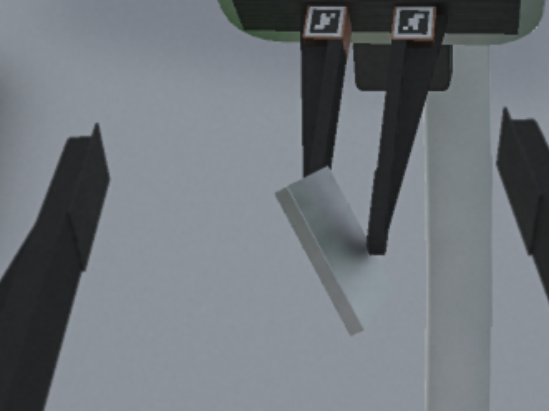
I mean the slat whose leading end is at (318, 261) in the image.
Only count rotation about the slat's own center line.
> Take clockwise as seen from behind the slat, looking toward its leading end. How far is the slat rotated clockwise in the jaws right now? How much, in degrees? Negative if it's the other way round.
+31
